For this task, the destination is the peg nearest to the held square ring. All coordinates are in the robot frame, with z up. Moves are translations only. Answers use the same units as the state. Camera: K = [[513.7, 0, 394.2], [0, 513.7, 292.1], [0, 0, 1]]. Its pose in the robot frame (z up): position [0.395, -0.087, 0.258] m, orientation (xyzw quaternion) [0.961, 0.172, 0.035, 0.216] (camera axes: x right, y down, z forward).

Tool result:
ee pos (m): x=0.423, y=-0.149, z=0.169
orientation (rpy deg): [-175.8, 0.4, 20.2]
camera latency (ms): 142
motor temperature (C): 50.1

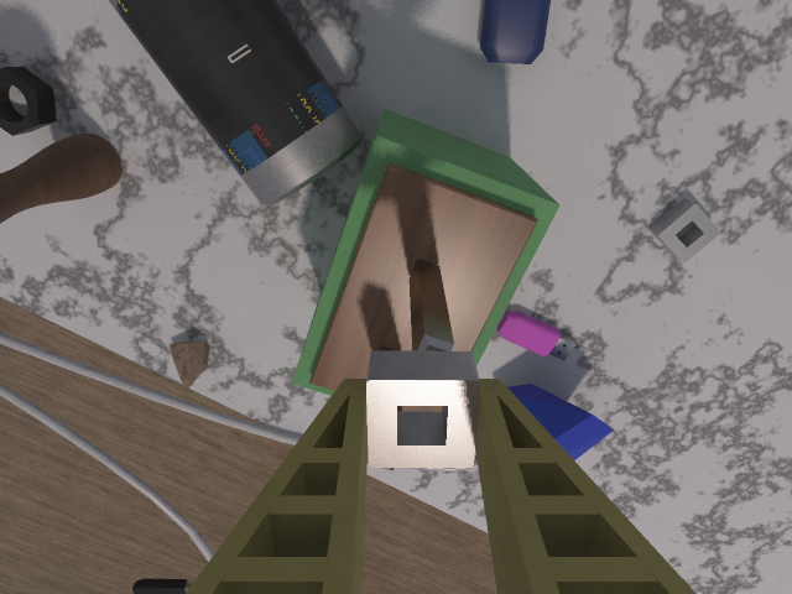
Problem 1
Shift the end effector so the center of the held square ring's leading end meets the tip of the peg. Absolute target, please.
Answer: x=0.427, y=-0.148, z=0.153
